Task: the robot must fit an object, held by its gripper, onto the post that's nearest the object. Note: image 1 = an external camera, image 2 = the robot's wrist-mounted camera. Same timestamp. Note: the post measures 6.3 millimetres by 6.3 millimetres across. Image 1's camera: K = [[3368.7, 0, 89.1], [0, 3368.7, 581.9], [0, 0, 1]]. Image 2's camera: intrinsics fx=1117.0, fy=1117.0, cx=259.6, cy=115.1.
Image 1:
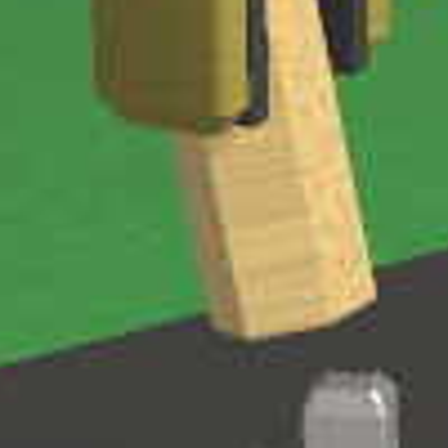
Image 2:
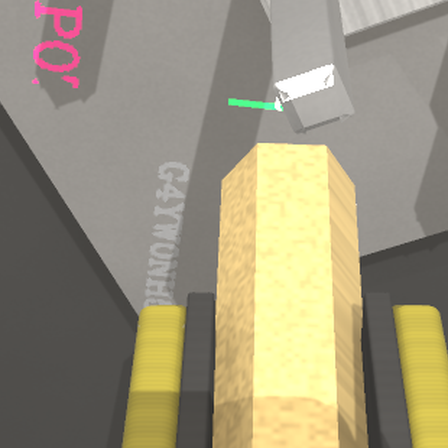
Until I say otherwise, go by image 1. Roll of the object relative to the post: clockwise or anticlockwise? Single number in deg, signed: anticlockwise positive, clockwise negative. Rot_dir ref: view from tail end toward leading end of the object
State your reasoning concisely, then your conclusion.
Across its leading end, its midline runs from [218, 330] to [372, 301]
Matched to the post, that would run from [219, 328] to [371, 302]
So it's rolled about 5° anticlockwise
Final answer: 5

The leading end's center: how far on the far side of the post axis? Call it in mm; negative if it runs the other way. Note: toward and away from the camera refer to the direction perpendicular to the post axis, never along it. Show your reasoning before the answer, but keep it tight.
Image 1: leading end at [295, 315], post at [348, 381]
Image 2: leading end at [288, 180], post at [314, 107]
Let g be the gap along the axis, d the offset away from image 1's camera, and s the offset to the right in image 1
s ≈ -3.9 mm
In image 1 it looks 5.2 mm out along the axis: 0.93 g + 0.37 d = 5.2
In image 2 it looks -3.2 mm across the axis (right is positive): -0.91 d - 0.42 s = -3.2
Solving: g = 3.5 mm, d = 5.3 mm
Final answer: 5.3

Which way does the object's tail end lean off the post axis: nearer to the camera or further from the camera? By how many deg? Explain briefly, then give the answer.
If it were straight, the object would be seen about 69° from end-on
It's seen about 77° from end-on
Its tail end leans 77 - 69 = 8° further from the camera, so its leading end points nearer to the camera
Final answer: 8° further

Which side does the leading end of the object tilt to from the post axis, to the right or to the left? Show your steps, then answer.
Leading end at [295, 315]
10 mm back along its center line: [268, 188]
If it were straight, that would be at [289, 190]
The difference has a component of 21.8 px to the left
At about 13.38 px/mm, that's 21.8 / 13.38 = 1.6 mm
Its tail end leans asin(1.6 / 10) = 9° that way, so its leading end points to the right
Final answer: right

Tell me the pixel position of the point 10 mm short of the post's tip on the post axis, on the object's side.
[344, 255]

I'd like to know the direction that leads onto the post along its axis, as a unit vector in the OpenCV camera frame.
[0.07, 0.90, 0.42]

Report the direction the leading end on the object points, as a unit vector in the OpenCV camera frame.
[0.22, 0.93, 0.29]

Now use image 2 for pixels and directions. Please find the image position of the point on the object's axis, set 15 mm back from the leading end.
[289, 312]

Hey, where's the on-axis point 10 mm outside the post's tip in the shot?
[320, 171]

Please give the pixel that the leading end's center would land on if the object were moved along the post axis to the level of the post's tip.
[287, 158]

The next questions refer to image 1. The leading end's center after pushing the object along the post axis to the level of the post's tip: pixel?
[296, 358]
